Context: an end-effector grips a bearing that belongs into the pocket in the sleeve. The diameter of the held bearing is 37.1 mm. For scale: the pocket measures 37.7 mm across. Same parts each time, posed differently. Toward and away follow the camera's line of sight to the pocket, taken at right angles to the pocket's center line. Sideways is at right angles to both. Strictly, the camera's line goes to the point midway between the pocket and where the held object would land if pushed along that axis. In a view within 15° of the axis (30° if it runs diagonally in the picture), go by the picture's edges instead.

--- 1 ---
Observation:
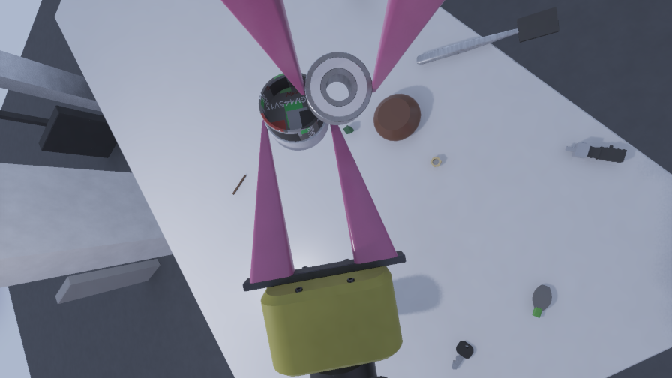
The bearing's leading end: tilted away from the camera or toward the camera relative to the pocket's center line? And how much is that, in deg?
Away, 17 degrees

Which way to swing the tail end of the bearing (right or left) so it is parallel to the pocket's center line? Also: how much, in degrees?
Left, 2 degrees

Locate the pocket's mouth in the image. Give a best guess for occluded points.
[291, 101]

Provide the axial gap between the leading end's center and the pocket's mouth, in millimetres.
5.5 mm

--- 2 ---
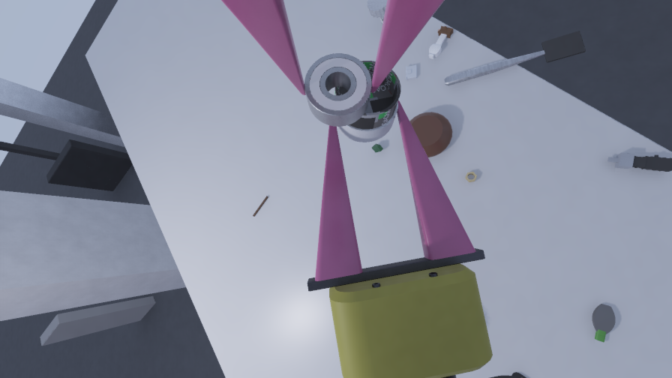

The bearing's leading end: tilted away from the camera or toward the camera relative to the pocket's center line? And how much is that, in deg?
Away, 8 degrees

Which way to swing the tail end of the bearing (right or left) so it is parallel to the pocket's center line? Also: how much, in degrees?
0 degrees

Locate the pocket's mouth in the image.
[367, 86]

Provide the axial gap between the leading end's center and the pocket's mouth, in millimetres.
2.8 mm

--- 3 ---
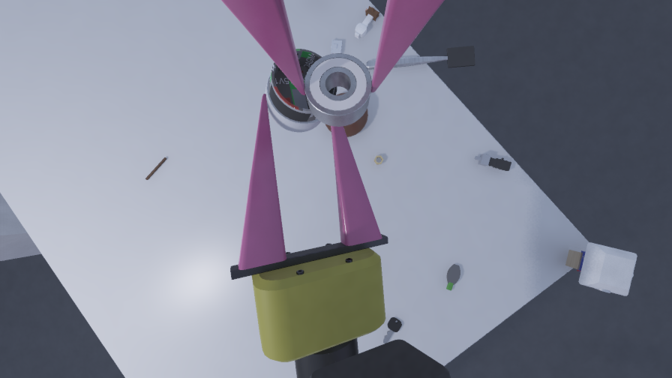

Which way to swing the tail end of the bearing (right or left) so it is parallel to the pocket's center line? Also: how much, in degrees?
Right, 19 degrees

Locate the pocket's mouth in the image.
[305, 79]

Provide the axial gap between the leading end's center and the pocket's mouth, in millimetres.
6.6 mm

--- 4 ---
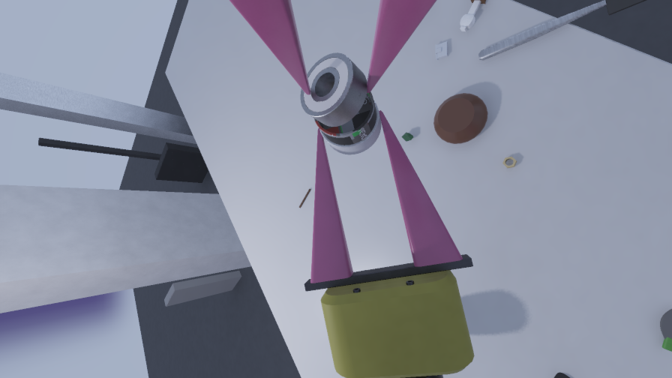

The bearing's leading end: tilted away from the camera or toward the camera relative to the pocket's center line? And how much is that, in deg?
Toward, 8 degrees

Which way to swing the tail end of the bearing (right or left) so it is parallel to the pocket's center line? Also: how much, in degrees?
Right, 19 degrees

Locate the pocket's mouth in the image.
[342, 106]

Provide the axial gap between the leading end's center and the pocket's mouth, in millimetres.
15.5 mm

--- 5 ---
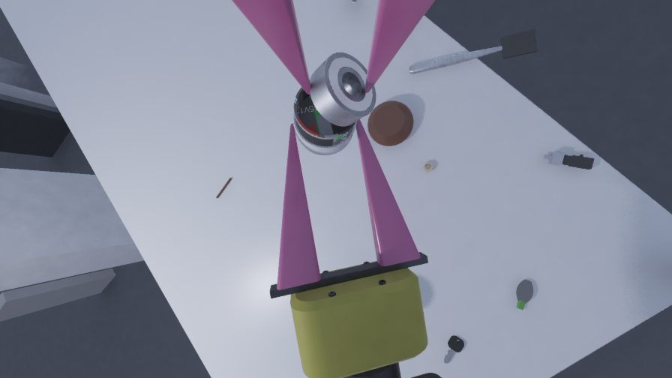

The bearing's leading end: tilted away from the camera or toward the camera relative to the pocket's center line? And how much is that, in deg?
Toward, 8 degrees

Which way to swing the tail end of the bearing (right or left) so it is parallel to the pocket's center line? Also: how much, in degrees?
Left, 30 degrees

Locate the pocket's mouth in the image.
[326, 106]

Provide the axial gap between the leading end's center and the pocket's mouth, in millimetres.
9.7 mm

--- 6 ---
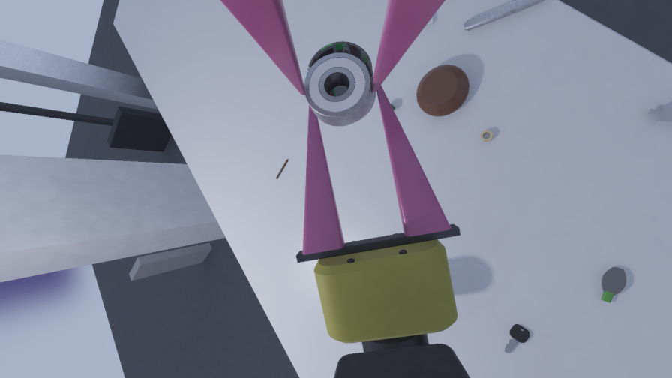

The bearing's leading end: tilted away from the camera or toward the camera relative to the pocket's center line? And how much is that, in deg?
0 degrees

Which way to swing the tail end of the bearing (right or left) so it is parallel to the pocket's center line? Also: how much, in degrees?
0 degrees

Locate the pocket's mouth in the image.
[338, 72]

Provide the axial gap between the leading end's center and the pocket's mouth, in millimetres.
1.9 mm

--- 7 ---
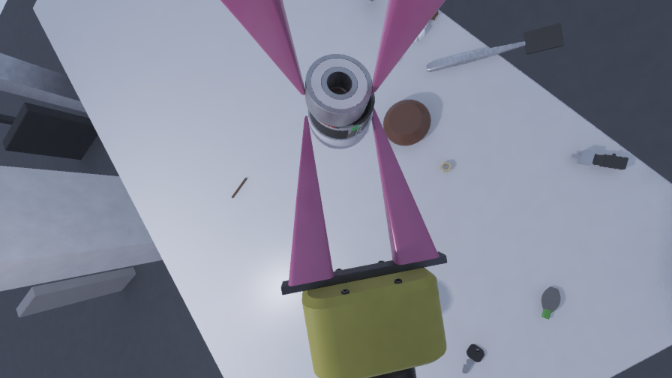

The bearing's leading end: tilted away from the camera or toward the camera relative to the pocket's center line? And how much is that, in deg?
Toward, 2 degrees

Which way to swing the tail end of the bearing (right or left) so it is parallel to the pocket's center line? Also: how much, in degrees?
Left, 4 degrees

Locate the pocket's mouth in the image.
[341, 97]

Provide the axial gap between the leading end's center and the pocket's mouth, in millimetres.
1.9 mm

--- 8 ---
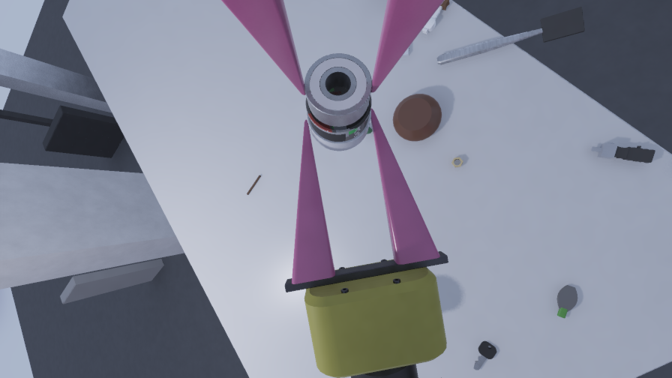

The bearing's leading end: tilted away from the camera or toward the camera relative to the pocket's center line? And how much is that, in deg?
0 degrees

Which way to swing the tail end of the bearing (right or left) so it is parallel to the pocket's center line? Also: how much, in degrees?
0 degrees

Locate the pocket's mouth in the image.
[338, 101]

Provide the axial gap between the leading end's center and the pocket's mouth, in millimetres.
5.0 mm
